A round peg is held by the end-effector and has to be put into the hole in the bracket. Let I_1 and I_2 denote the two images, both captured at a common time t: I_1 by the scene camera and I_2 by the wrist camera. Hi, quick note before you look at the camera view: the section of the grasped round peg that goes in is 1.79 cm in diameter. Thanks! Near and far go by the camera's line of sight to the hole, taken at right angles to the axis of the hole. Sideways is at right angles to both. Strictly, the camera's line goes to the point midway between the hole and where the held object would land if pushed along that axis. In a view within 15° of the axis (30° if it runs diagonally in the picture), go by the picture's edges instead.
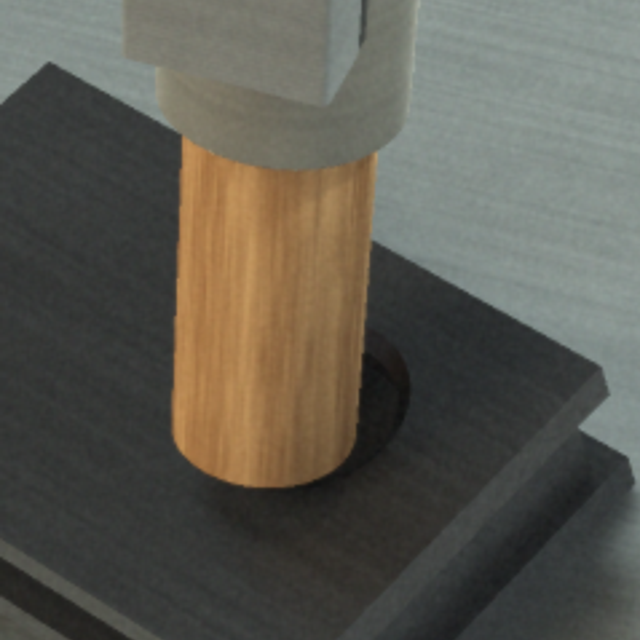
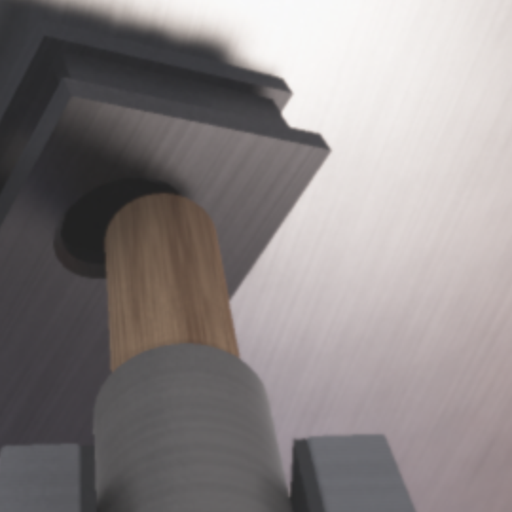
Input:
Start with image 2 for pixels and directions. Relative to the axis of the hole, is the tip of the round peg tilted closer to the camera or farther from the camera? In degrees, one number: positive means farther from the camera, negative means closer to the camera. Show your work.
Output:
If it were straight, the round peg would be seen about 50° from end-on
It's seen about 34° from end-on
Its tail end leans 50 - 34 = 16° closer to the camera, so its tip points farther from the camera
Answer: +16
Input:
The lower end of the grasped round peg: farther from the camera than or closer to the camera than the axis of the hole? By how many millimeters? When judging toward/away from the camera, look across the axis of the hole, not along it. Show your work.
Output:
Image 2: tip at (161, 241), hole at (120, 229)
Image 1: tip at (264, 428), hole at (301, 403)
Let g be the gap along the axis, d the offset away from image 2's camera, and s the offset to the right in image 2
s ≈ 5.1 mm
In image 2 it looks 4.4 mm out along the axis: 0.75 g + 0.66 d - 0.01 s = 4.4
In image 1 it looks -4.3 mm across the axis (right is positive): -0.97 d - 0.25 s = -4.3
Solving: g = 3.2 mm, d = 3.1 mm
Answer: 3.1 mm farther
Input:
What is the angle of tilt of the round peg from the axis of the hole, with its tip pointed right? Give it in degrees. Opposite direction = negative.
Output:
+10
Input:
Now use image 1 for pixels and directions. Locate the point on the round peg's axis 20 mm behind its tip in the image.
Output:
(273, 270)
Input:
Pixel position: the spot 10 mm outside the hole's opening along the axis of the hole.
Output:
(276, 341)
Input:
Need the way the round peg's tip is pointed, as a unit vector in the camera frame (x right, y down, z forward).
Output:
[-0.19, 0.74, 0.64]
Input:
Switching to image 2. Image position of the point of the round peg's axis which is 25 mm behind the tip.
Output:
(172, 339)
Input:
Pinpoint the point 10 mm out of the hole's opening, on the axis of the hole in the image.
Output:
(140, 274)
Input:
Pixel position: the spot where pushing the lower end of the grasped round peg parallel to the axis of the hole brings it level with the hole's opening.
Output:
(154, 227)
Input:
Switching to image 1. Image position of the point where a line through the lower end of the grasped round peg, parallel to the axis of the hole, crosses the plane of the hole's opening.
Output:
(272, 448)
